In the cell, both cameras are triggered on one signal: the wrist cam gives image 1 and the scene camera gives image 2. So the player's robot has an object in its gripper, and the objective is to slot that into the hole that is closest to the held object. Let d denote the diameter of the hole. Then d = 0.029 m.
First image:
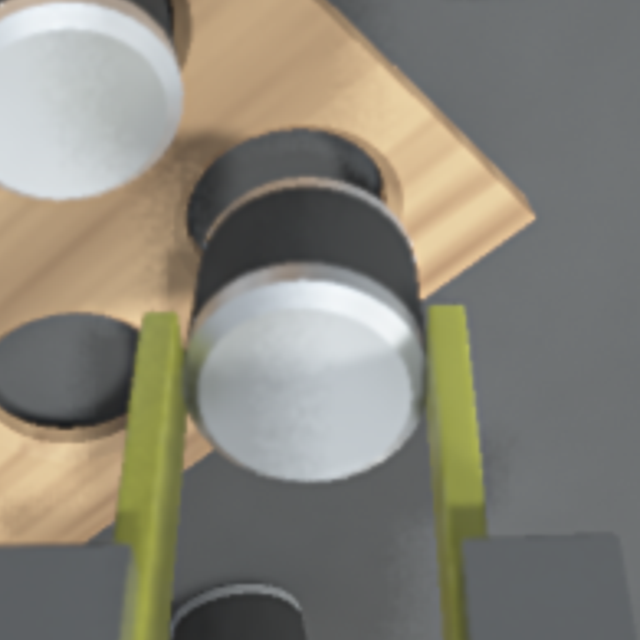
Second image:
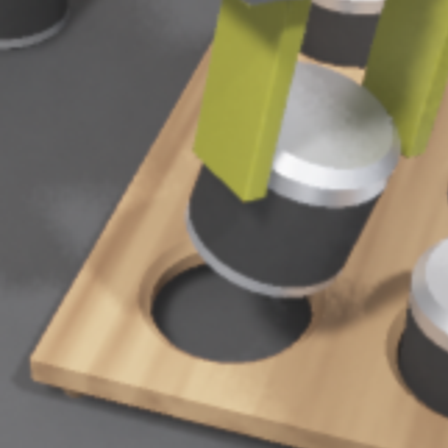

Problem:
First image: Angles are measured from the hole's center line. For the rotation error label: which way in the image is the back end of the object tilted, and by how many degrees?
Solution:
Left, 9°
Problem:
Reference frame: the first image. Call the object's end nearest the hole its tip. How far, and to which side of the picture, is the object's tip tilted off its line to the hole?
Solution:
9° to the right
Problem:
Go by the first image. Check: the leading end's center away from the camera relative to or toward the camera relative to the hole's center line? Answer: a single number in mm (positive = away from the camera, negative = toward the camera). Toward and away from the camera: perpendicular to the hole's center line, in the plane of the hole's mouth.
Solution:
-7.8
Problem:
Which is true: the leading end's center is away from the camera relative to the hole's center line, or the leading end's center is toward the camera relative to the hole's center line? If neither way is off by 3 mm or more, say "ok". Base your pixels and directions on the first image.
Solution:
toward
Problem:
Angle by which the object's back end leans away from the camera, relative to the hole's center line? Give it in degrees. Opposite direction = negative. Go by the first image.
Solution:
-13
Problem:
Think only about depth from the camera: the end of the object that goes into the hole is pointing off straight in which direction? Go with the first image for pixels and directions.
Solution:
Away from the camera
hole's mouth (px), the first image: (289, 220)
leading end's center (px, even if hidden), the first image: (308, 266)
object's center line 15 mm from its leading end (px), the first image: (306, 332)
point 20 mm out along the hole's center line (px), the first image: (316, 317)
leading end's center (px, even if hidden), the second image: (263, 240)
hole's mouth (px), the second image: (232, 295)
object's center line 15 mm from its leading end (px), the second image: (291, 175)
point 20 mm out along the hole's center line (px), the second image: (233, 208)
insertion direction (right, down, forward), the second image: [0.00, 0.72, 0.70]
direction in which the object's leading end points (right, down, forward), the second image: [-0.27, 0.65, 0.71]
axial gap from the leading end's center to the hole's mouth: 18.6 mm
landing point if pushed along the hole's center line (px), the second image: (260, 320)
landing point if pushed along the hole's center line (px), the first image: (283, 177)
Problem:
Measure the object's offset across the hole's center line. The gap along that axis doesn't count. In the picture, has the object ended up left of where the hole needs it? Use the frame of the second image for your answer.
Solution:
No
